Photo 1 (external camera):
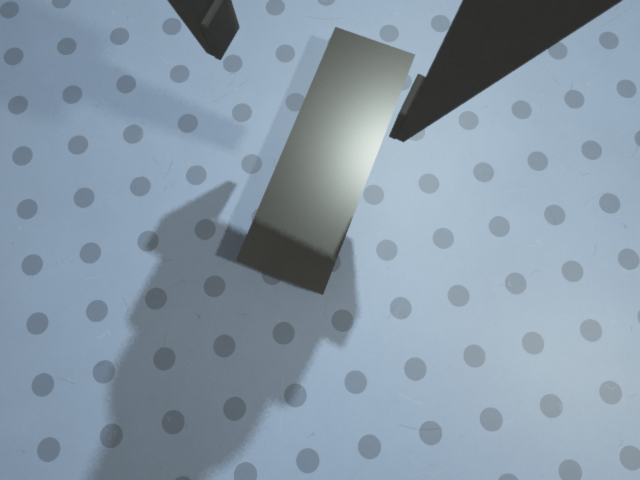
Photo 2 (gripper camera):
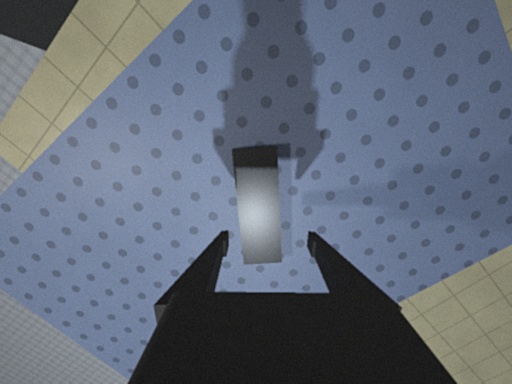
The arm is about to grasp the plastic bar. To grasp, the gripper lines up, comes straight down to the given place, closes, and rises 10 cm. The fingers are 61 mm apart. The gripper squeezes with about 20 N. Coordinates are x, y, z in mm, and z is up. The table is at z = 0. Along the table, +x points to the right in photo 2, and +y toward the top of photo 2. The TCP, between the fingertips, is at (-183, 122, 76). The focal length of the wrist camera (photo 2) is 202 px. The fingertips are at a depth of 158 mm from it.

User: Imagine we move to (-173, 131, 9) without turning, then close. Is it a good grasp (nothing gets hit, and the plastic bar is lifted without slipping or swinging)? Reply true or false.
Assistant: false

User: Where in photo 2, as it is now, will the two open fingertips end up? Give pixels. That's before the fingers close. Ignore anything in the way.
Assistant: (246, 198) and (302, 198)

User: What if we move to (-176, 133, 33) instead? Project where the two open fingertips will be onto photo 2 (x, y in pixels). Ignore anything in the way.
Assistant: (242, 204) and (305, 205)

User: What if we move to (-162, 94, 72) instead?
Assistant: (255, 264) and (328, 265)

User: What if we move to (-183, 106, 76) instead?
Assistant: (229, 255) and (305, 256)

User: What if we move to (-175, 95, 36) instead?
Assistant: (243, 241) and (303, 241)

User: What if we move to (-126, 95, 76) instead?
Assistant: (299, 266) and (374, 267)

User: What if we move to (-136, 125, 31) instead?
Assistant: (282, 211) and (343, 212)

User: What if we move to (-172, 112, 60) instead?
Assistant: (245, 237) and (315, 238)

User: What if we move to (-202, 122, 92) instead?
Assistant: (199, 249) and (286, 250)
